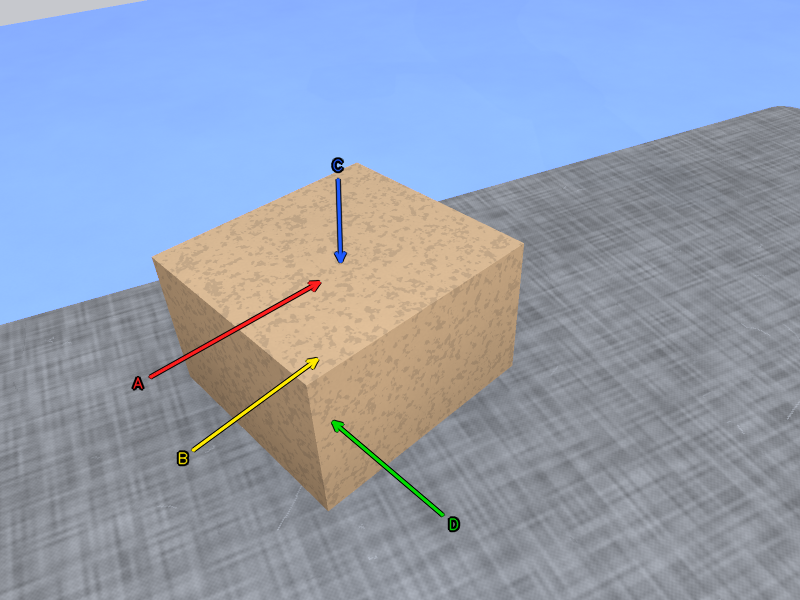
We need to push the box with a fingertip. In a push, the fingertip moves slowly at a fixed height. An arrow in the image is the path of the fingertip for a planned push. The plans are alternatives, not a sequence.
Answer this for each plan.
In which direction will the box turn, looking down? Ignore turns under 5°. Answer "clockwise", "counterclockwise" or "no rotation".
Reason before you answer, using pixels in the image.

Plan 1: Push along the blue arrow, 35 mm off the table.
Center of mass: [344, 314]
Path: [338, 179] to [340, 261]
The line of the push goes through the center of mass.
The fingertip meets that side 39° from head-on, so it slides along it, and the force ends up left of the center of mass.
That turns it clockwise.
Answer: clockwise

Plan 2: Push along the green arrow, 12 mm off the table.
Center of mass: [344, 314]
Path: [442, 514] to [333, 422]
Looking along the push, its line passes 24 mm left of the center of mass.
Pushing on the left turns it clockwise.
Answer: clockwise
